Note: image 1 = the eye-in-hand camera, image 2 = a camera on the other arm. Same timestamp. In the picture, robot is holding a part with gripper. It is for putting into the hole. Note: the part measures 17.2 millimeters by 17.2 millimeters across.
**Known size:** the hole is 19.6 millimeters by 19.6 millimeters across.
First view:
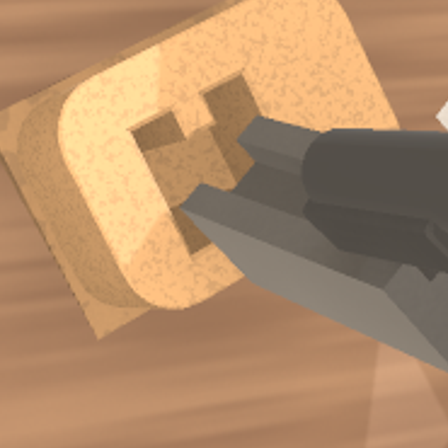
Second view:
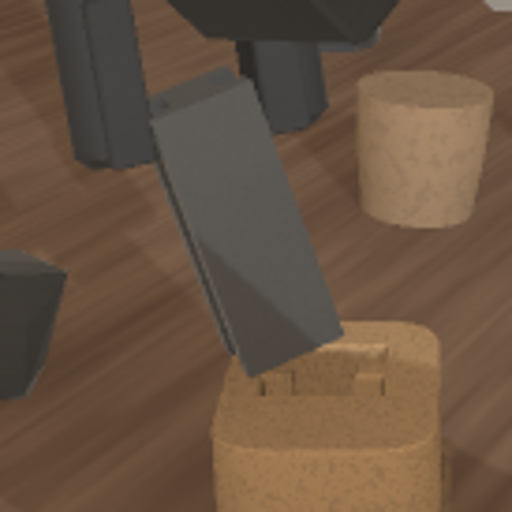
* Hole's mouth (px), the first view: (219, 162)
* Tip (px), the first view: (254, 200)
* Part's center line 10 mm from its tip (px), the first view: (293, 214)
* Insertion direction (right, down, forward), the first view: [-0.39, 0.08, 0.92]
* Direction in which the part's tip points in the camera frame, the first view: [-0.51, -0.17, 0.84]
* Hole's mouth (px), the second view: (323, 368)
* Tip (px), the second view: (283, 342)
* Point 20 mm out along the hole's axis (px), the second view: (318, 257)
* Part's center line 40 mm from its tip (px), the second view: (201, 125)
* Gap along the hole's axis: 4.9 mm
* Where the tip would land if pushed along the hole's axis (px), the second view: (284, 369)
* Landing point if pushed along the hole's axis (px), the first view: (240, 202)
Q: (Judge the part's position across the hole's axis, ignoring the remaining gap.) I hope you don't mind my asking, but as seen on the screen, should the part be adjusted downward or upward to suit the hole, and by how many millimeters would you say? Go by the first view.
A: Upward, 6.2 mm
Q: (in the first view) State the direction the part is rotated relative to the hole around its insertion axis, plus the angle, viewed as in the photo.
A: counterclockwise, 22°
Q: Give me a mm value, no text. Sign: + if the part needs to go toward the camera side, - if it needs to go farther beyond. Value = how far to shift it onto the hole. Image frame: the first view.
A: 2.1
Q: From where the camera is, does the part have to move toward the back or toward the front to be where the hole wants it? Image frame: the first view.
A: front
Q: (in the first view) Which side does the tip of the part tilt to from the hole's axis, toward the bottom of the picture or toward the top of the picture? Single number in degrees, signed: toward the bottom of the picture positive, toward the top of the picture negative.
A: -16
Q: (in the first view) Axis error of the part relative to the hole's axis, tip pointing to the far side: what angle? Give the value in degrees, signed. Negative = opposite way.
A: -6
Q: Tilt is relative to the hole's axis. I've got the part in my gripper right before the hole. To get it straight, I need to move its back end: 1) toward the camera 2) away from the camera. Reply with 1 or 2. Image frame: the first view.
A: 1
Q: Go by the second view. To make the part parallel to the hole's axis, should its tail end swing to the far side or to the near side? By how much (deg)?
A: Near side, 1°
